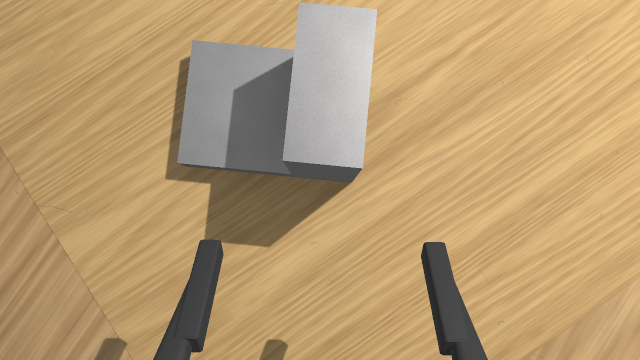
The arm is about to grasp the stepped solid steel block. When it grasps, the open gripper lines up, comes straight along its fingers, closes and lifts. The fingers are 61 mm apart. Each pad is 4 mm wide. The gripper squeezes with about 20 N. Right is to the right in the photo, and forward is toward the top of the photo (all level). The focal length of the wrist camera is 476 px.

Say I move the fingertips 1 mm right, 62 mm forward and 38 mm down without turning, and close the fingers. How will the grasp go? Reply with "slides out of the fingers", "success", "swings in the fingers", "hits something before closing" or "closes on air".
success

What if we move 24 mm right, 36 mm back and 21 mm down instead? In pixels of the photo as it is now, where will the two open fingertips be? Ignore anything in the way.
(303, 348) and (480, 350)

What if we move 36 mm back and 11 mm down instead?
(227, 356) and (416, 358)
